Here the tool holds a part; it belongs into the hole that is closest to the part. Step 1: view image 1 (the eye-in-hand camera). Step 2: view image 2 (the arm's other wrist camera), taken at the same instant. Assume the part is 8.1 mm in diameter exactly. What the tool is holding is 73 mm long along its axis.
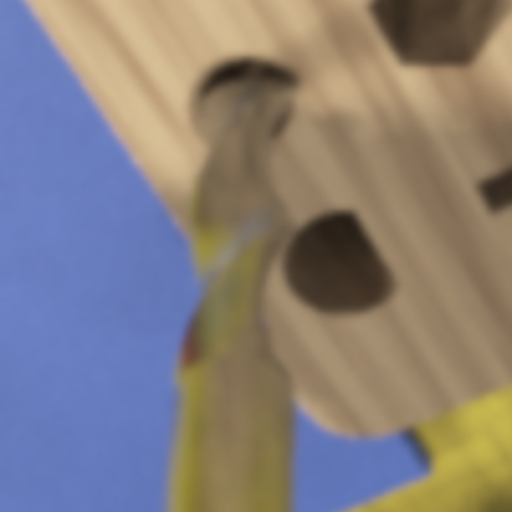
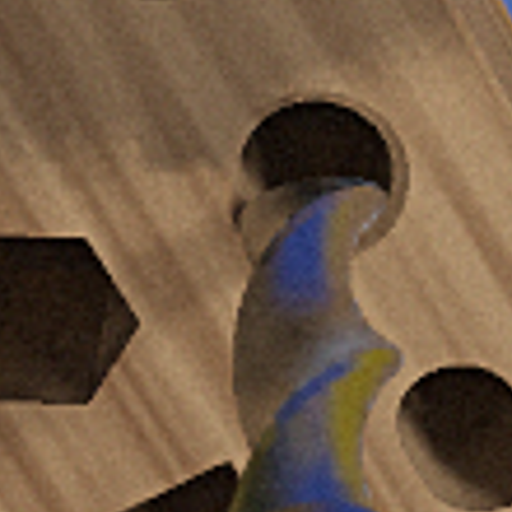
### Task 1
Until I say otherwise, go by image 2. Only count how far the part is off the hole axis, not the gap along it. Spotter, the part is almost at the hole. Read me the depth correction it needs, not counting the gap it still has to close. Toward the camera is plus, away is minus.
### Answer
+1.3 mm
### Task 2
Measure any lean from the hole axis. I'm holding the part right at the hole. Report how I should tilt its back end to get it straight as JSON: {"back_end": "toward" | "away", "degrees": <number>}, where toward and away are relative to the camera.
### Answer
{"back_end": "away", "degrees": 2}
